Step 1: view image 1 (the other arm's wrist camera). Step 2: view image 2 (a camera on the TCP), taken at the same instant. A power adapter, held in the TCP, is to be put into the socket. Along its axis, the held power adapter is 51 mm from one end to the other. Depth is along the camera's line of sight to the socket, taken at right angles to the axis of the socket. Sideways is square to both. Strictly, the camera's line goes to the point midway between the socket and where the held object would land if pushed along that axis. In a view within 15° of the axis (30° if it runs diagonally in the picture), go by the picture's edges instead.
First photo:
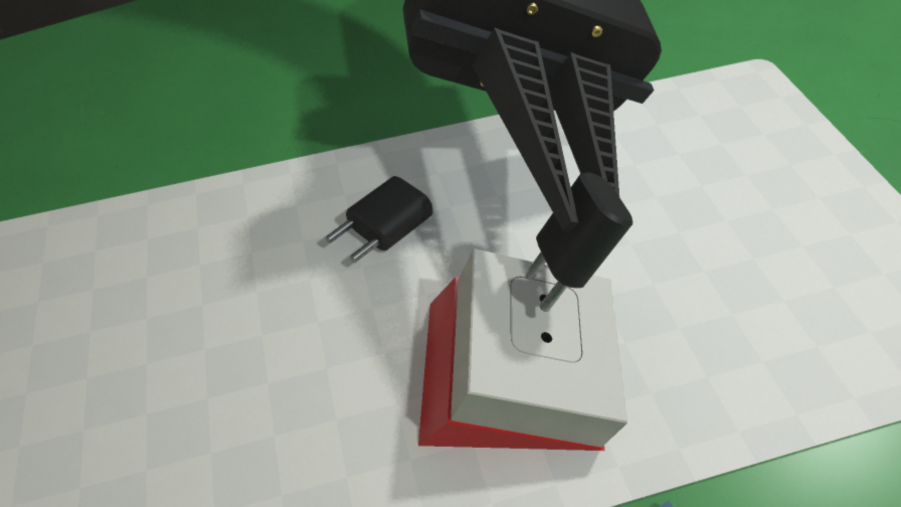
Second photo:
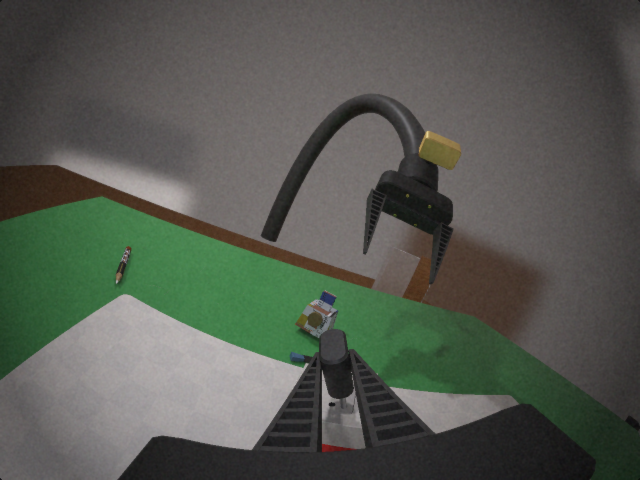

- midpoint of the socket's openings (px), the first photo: (545, 318)
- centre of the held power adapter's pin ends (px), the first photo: (536, 292)
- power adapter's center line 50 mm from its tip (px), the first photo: (606, 198)
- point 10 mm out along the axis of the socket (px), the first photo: (555, 304)
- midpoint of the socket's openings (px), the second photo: (334, 396)
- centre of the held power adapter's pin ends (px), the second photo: (343, 396)
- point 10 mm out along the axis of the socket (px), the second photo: (335, 386)
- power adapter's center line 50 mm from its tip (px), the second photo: (332, 345)
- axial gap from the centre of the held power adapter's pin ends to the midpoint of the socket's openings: 6.9 mm
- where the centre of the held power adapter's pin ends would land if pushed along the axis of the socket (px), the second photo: (342, 403)
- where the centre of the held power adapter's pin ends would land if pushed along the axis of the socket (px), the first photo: (530, 301)
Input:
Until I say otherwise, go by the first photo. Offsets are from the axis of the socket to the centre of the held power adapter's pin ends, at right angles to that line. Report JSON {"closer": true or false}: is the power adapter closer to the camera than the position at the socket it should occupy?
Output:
{"closer": false}
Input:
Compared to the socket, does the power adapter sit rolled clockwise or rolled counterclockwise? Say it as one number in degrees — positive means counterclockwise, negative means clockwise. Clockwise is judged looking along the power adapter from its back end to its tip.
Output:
12
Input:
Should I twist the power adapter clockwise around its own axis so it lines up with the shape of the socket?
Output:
yes
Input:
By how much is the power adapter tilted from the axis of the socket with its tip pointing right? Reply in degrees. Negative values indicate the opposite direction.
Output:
-3
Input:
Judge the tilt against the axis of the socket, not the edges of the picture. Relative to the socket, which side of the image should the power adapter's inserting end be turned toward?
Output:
Right
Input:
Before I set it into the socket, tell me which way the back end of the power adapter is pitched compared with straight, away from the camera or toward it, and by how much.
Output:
Away from the camera by 19°
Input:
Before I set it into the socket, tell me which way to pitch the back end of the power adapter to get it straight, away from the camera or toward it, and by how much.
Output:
Toward the camera by 19°
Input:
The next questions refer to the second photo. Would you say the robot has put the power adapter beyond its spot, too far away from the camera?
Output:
No
